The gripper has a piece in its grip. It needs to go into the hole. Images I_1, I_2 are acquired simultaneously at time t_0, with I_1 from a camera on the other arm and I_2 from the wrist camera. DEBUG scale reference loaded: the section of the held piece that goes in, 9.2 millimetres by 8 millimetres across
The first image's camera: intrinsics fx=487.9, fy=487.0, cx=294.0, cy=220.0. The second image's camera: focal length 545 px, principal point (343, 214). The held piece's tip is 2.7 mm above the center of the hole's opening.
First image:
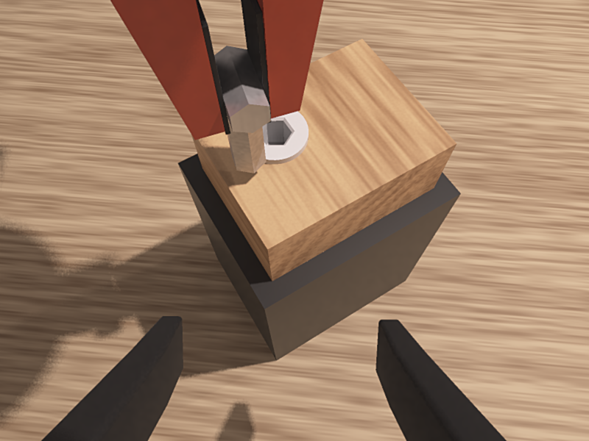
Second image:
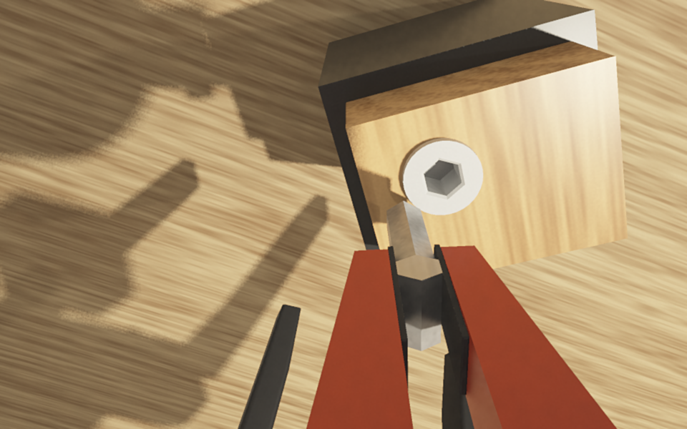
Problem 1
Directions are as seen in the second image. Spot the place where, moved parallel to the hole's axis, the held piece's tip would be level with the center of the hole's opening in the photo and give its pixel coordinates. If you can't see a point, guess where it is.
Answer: (402, 213)
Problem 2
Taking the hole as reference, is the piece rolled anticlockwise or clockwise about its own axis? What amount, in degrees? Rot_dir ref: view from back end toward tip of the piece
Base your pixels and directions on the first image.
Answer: 12.4° clockwise
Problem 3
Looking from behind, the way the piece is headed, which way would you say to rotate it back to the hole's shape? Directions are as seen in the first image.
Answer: Counterclockwise.
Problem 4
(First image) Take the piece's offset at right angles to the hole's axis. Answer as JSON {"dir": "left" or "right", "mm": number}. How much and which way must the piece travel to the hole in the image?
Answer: {"dir": "right", "mm": 8}
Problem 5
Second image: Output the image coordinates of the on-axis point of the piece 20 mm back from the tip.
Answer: (412, 258)
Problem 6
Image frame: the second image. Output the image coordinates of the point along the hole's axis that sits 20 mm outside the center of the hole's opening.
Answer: (458, 214)
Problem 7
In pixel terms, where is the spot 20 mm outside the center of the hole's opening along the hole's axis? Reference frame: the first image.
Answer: (271, 82)
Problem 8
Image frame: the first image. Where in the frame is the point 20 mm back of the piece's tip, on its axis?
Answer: (241, 112)
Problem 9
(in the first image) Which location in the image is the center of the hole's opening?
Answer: (274, 131)
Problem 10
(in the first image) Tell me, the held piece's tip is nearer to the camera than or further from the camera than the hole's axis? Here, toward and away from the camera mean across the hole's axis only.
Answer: nearer
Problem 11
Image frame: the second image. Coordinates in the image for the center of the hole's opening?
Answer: (443, 179)
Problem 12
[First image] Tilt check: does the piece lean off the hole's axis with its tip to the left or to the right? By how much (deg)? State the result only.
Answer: 0.0°
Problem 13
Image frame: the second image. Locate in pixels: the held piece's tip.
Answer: (403, 217)
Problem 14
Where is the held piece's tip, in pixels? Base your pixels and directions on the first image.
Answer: (249, 160)
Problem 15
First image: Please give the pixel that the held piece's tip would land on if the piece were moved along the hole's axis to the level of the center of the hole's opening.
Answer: (250, 165)
